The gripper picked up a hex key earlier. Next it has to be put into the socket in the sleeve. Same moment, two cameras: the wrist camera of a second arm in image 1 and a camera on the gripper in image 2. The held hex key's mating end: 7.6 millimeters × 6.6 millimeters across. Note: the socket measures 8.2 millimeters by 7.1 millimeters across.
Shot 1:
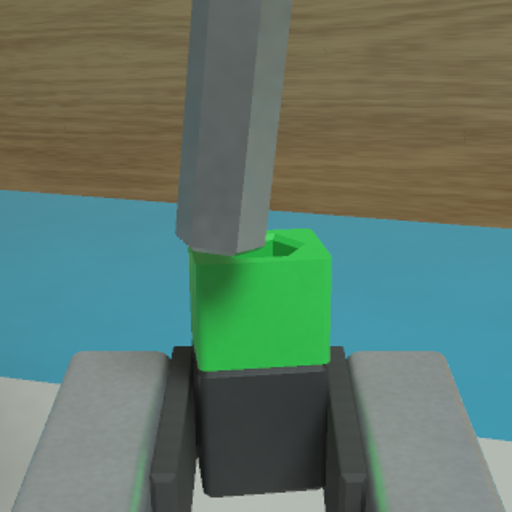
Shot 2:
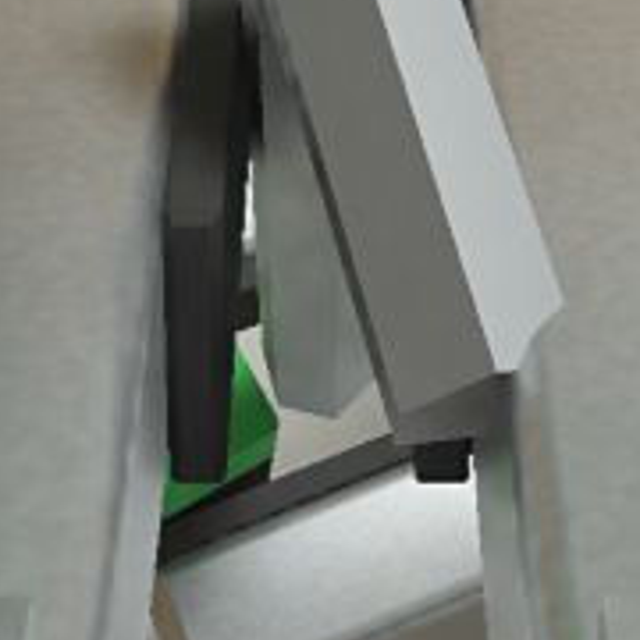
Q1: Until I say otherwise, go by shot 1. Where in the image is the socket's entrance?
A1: (256, 245)
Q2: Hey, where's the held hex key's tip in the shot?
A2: (219, 245)
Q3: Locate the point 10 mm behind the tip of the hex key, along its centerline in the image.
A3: (230, 122)
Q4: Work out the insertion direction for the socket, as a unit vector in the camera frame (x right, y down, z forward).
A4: [0.01, 0.92, 0.40]
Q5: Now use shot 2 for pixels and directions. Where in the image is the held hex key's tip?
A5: (319, 366)
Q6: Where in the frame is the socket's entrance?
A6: (162, 387)
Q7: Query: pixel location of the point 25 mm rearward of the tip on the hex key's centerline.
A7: (320, 226)
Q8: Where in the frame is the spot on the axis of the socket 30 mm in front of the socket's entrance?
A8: (150, 278)
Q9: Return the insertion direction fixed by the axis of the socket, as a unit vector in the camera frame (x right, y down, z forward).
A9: [-0.09, 0.36, 0.93]
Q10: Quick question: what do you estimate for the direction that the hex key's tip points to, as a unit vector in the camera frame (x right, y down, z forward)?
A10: [-0.05, 0.46, 0.89]
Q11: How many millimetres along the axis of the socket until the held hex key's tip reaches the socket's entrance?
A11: 2.7 mm
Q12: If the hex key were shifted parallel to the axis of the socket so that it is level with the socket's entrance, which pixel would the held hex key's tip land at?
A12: (317, 374)
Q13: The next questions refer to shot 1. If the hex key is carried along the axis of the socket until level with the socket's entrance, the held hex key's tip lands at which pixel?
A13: (220, 276)
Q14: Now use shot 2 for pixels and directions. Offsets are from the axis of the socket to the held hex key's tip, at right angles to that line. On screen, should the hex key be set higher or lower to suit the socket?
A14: lower
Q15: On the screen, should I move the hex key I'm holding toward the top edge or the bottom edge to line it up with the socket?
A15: bottom
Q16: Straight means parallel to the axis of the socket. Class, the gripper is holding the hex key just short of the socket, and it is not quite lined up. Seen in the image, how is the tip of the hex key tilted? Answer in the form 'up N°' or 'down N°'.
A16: down 6°
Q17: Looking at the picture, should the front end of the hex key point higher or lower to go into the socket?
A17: higher
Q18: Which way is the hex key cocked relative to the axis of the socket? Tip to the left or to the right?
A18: Right
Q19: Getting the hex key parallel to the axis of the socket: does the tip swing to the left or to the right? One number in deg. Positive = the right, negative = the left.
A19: -3
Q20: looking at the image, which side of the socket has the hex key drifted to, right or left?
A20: right
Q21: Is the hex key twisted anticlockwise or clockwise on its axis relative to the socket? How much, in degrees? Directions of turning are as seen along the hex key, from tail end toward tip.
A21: 15 degrees clockwise
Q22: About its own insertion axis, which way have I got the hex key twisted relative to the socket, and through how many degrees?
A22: Clockwise, through 15 degrees.
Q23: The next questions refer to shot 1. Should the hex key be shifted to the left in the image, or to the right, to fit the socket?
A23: It should be shifted to the right.
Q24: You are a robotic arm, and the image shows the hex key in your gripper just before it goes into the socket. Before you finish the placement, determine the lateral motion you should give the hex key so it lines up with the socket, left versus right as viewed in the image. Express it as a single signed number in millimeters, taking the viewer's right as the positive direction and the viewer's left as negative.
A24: +3.3 mm
